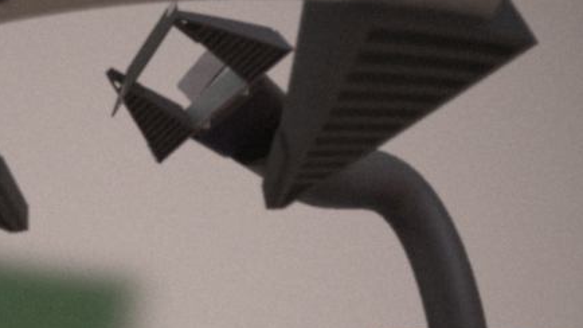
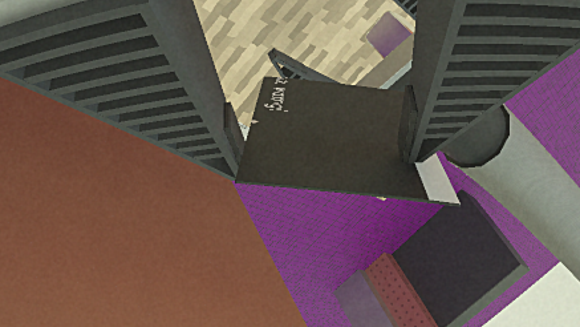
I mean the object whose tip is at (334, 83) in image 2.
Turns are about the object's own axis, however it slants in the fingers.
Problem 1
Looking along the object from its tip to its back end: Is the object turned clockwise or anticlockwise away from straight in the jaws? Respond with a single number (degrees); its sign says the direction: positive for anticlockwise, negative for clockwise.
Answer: 12
